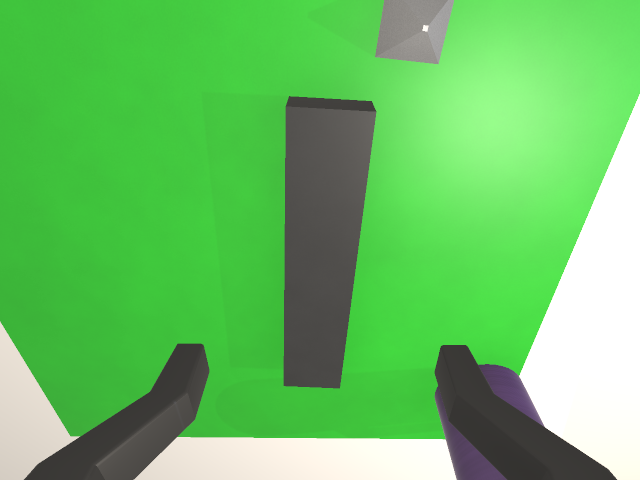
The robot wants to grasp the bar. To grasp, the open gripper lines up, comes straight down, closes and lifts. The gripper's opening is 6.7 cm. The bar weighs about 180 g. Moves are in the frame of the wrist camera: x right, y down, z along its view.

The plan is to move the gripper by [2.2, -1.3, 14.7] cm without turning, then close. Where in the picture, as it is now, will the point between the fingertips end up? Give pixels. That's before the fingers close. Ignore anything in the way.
[353, 272]

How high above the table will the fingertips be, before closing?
0.7 cm

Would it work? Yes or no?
No

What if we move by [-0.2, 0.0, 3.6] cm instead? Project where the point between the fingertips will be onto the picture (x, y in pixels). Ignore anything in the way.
[315, 330]
